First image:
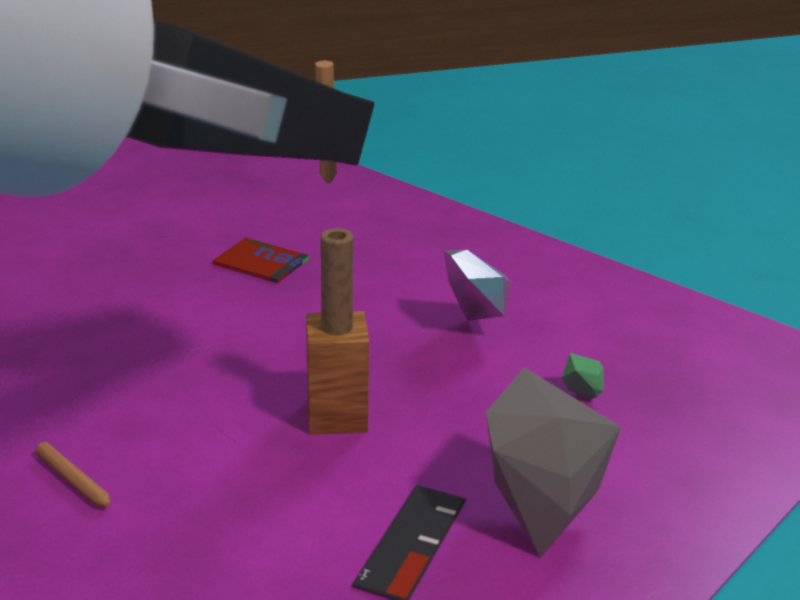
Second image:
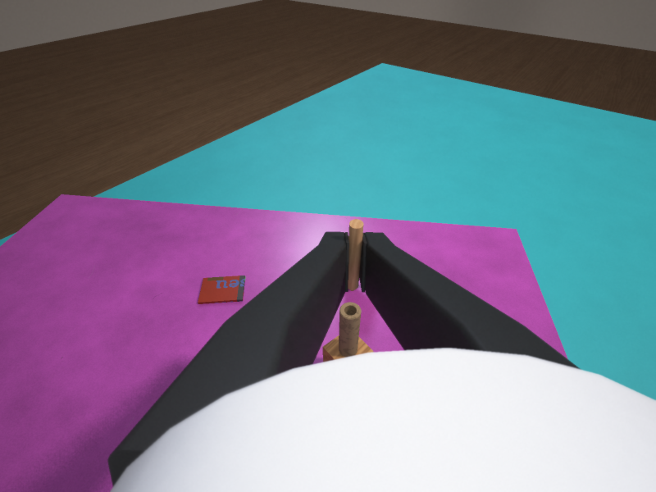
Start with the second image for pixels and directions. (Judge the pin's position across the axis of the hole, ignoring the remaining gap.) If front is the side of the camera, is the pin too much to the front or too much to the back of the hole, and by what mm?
Too much to the front, 4.1 mm.
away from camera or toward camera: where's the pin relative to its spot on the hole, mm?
toward camera, 4.1 mm
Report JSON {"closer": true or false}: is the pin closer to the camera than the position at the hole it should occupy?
{"closer": true}
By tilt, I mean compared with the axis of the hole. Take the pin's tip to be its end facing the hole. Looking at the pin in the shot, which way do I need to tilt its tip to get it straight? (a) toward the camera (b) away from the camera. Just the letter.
a
